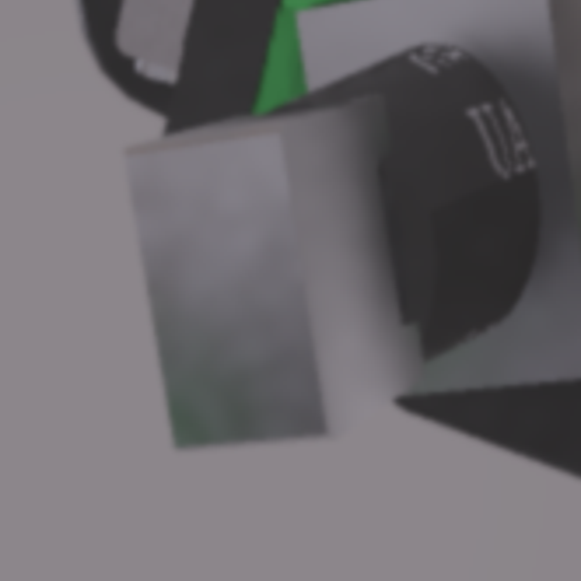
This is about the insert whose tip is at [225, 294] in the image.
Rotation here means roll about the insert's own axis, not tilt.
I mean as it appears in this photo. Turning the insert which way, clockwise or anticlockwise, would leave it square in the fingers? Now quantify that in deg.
Clockwise, 26.8°
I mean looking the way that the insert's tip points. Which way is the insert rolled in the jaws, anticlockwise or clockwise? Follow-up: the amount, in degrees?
Clockwise, 26.8°
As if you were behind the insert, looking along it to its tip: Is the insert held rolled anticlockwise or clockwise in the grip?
Clockwise
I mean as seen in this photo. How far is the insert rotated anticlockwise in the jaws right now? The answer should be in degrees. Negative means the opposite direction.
26.8
